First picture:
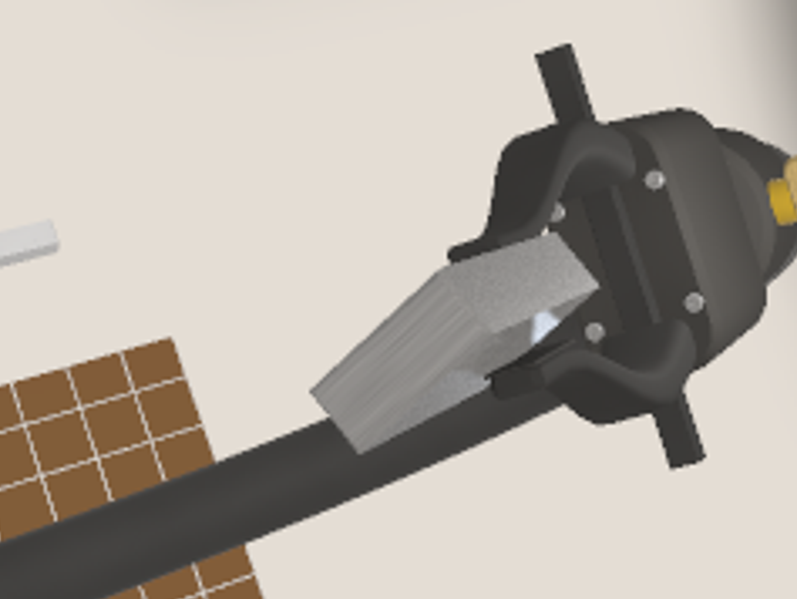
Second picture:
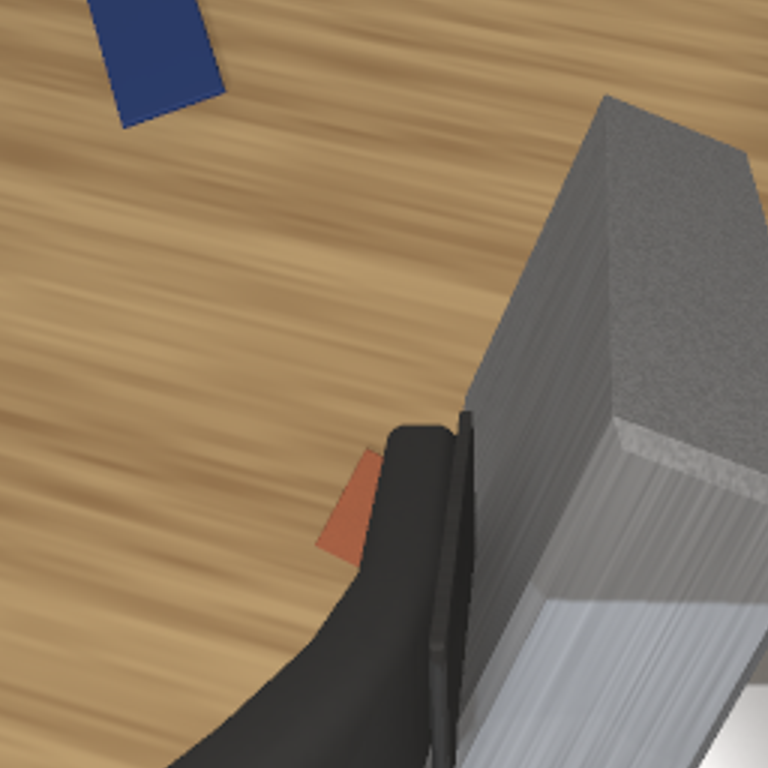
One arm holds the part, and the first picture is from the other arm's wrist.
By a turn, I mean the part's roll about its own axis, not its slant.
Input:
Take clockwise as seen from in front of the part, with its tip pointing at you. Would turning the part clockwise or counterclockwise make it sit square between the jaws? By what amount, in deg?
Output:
clockwise, 23.1 degrees
